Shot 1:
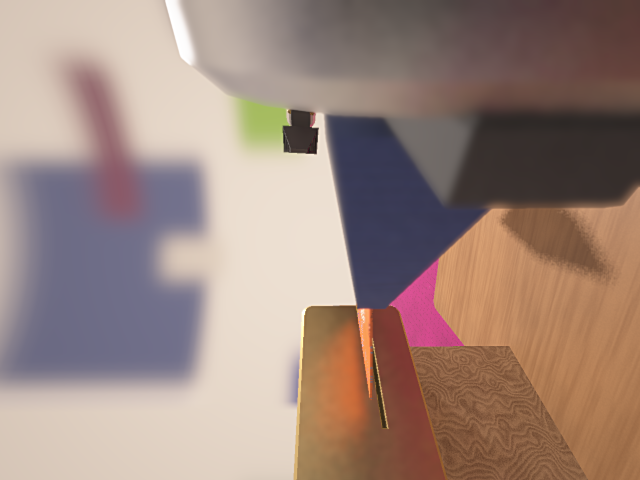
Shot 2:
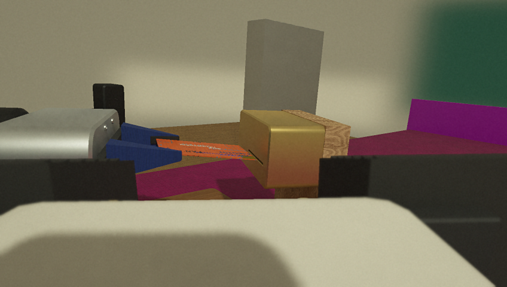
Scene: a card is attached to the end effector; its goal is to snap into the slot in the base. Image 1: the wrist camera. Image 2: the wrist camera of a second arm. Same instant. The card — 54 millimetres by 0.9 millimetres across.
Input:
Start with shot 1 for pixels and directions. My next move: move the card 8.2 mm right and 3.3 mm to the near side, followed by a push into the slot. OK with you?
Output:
No. Tilt the card's back end 8 degrees right and 3 degrees to the near side, pivoting on its tip. Then make that move, and slide it straight in.
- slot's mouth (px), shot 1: (374, 365)
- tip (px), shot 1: (362, 345)
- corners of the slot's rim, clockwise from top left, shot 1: (365, 321), (368, 321), (386, 426), (382, 426)
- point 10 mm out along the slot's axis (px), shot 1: (377, 356)
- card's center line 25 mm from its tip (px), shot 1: (361, 312)
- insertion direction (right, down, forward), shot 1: [0.00, 0.77, 0.63]
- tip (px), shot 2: (247, 152)
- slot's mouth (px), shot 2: (255, 156)
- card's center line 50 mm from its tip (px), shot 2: (197, 148)
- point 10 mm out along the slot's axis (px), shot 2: (245, 157)
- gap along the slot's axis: 10.4 mm
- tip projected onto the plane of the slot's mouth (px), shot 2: (257, 152)
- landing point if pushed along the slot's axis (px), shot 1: (360, 355)
